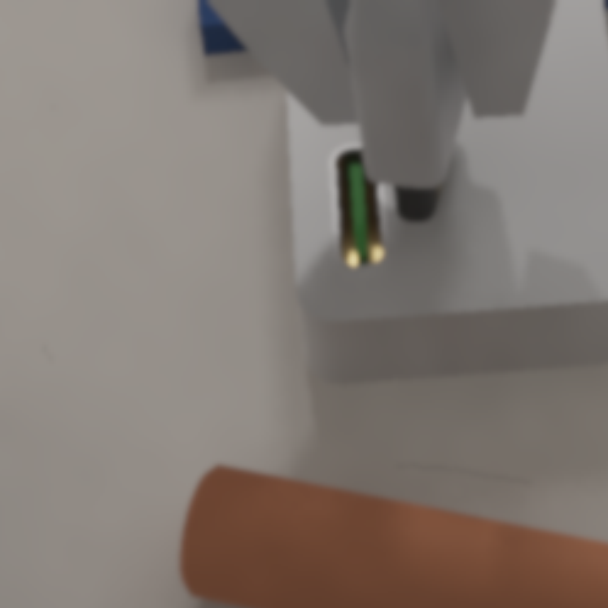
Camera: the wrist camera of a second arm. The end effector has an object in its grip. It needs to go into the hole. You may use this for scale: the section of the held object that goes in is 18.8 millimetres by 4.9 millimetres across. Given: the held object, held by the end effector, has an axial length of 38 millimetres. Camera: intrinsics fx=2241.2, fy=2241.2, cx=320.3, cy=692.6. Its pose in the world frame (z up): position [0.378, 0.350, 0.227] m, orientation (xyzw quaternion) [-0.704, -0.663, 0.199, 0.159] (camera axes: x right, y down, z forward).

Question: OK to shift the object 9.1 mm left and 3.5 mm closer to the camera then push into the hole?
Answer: No. Tilt the object's upper end 3 degrees right, pivoting on its tip. Roll it 16 degrees counterclockwise, as seen from its upper end. Then make that move, and slide it straight in.

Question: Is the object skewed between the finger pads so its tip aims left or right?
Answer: left

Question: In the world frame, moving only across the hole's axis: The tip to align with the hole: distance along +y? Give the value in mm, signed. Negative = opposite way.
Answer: -9.1

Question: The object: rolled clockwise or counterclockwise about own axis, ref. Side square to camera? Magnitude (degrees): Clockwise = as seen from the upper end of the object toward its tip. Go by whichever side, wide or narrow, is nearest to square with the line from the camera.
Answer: clockwise, 17 degrees

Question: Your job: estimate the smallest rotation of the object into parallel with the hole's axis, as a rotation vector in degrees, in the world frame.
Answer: [-3, 0, 0]

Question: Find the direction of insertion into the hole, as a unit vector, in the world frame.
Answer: [0.00, 0.00, -1.00]

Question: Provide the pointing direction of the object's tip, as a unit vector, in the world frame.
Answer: [-0.01, 0.05, -1.00]

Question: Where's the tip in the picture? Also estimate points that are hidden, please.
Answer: (428,165)

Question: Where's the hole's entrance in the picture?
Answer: (358,205)

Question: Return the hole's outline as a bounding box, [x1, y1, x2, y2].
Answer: [335, 147, 382, 265]

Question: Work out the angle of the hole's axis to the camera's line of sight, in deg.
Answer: 42 degrees

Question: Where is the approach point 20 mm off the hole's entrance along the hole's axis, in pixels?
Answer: (349,90)

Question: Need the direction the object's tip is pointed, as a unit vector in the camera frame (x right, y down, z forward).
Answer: [0.12, 0.48, 0.87]

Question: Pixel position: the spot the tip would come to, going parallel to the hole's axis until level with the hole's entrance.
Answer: (429,179)

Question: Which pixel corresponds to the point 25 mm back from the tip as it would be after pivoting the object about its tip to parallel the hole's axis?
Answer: (422,15)
